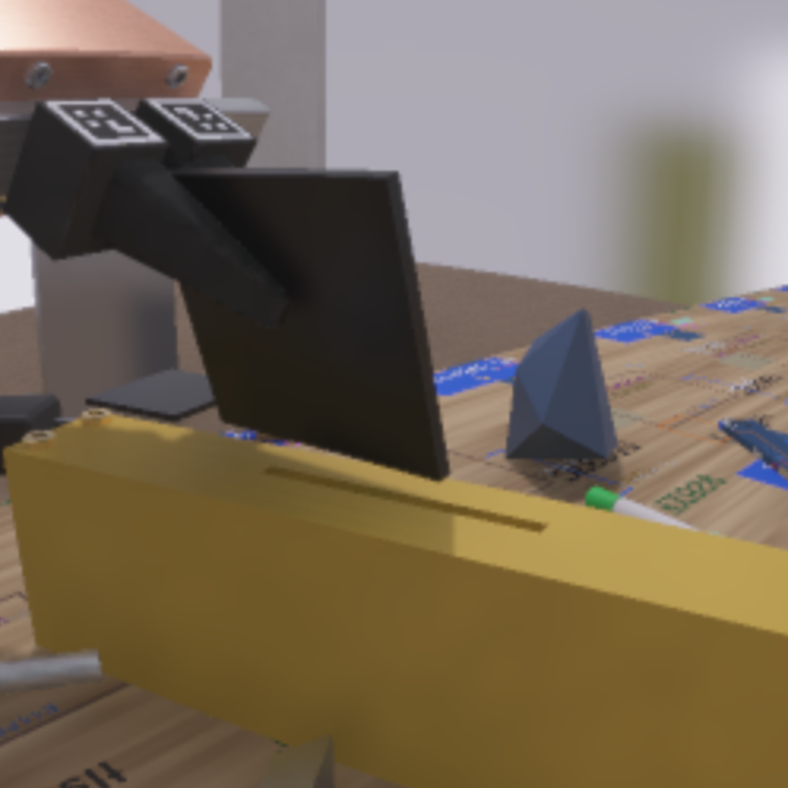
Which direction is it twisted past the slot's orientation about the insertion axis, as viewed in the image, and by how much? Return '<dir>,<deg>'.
clockwise,9
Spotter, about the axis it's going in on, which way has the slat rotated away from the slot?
Clockwise
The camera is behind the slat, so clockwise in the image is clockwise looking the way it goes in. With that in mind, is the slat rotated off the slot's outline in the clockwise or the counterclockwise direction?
It's rotated off in the clockwise direction.
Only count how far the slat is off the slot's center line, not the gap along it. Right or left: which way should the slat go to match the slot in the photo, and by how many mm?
Right, 11.7 mm
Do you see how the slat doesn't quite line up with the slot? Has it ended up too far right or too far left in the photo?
It's ended up too far left.
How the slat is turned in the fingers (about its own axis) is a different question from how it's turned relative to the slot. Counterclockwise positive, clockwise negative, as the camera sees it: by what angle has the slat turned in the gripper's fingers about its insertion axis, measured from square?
-7°
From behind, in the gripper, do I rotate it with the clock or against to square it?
against
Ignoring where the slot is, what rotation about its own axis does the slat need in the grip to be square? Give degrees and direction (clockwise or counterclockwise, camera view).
7° counterclockwise
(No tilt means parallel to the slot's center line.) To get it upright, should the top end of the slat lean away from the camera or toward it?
away
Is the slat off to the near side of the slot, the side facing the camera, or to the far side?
far
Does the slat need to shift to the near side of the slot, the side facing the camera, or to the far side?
near
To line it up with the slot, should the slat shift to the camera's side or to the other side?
the camera's side
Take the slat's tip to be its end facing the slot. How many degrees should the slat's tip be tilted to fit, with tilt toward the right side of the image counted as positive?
-11°
